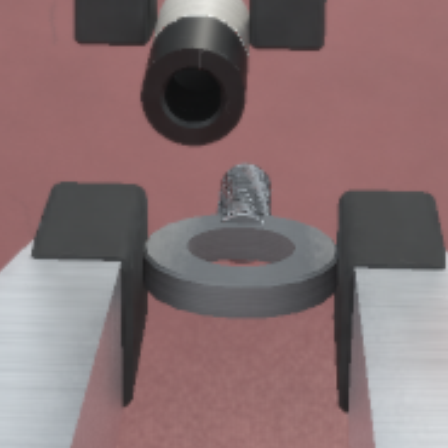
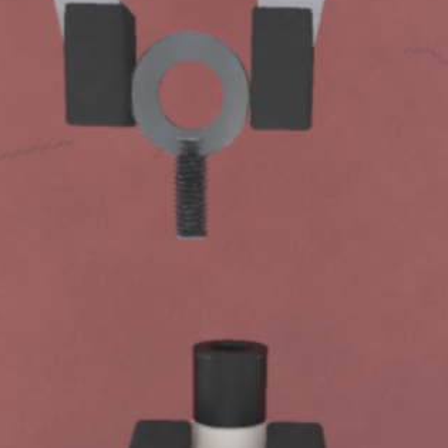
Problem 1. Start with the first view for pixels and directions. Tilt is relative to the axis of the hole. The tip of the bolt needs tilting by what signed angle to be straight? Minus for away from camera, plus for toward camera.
+4.4°
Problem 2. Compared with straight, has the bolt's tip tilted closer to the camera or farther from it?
Farther from the camera.
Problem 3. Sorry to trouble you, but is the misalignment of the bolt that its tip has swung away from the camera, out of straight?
Yes
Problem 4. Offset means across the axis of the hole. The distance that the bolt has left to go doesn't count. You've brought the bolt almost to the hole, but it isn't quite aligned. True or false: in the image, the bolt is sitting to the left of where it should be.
False
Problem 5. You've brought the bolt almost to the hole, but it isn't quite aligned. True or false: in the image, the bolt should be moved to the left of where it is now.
True
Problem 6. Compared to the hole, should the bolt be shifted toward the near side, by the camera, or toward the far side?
Toward the near side, 2.7 mm.
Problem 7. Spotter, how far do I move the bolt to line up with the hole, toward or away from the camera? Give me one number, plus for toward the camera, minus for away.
+2.7 mm
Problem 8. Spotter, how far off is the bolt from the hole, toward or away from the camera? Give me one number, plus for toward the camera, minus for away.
-2.7 mm
